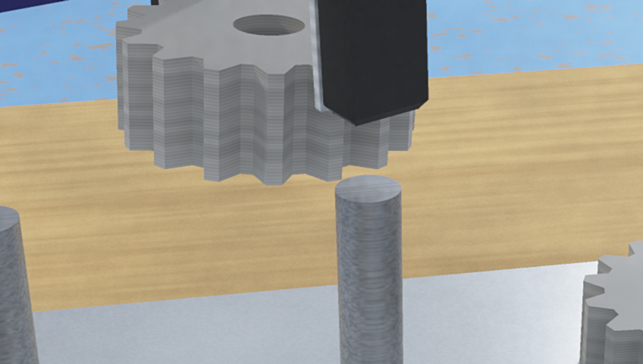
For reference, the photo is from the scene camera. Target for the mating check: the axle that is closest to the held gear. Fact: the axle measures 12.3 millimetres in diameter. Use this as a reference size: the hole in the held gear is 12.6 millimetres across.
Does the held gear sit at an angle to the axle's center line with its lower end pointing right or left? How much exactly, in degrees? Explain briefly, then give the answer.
Lower end at (267, 127)
10 mm back along its center line: (268, 74)
If it were straight, that would be at (264, 74)
The difference has a component of 3.7 px right
At about 5.69 px/mm, that's 3.7 / 5.69 = 0.7 mm
Its top leans asin(0.7 / 10) = 4° that way, so its lower end points left
Answer: left, 4°

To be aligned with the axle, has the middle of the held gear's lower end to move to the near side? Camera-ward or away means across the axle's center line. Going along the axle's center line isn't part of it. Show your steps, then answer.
Lower end at (267, 127), axle at (368, 188)
Gap along the axis ≈ 13.5 mm
Pushed straight on, it lands at (270, 195)
Its miss has a component of 3.5 px to the near side
Scale that way ≈ 2.29 px/mm
Offset = 3.5 / 2.29 = 1.5 mm
Answer: no

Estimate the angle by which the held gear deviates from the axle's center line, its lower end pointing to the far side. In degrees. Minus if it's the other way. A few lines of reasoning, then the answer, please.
If it were straight, the held gear would be seen about 68° from end-on
It's seen about 69° from end-on
Its top leans 69 - 68 = 1° to the far side, so its lower end points to the near side
Answer: -1

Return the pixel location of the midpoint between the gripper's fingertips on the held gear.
(275, 55)

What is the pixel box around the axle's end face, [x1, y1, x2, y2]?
[334, 174, 401, 202]

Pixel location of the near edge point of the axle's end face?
(369, 202)

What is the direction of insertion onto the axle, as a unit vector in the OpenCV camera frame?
[0.03, 0.91, 0.41]

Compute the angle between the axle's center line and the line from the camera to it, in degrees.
65°
